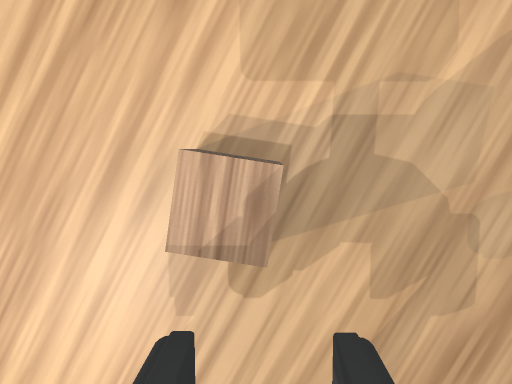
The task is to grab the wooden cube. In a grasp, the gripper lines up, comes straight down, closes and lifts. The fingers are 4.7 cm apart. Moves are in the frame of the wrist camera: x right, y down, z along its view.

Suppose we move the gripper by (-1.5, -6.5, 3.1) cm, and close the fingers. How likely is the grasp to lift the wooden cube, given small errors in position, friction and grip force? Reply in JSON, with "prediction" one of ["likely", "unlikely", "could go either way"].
{"prediction": "could go either way"}
